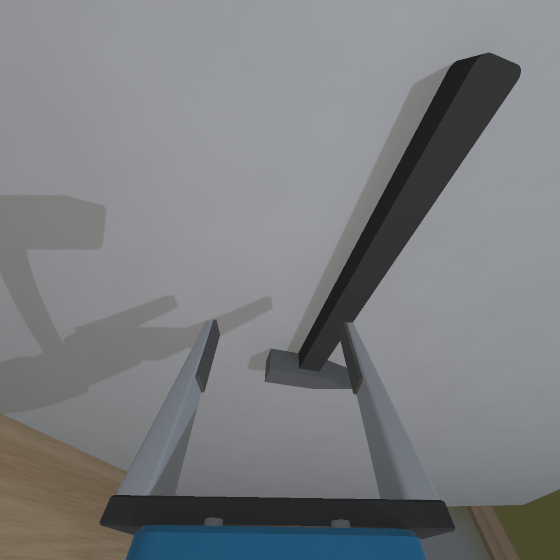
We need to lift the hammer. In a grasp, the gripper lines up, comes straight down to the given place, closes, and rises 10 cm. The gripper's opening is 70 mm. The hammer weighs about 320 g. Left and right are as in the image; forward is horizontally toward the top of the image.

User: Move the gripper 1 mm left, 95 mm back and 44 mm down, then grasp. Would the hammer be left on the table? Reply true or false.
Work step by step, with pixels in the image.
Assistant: Open fingertips: (243, 357) and (315, 358)
Their height above the table: 7 mm
Way in: a finger hits the hammer at (316, 376).
Answer: true

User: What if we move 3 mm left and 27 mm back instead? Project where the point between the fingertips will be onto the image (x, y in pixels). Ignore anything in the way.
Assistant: (275, 356)
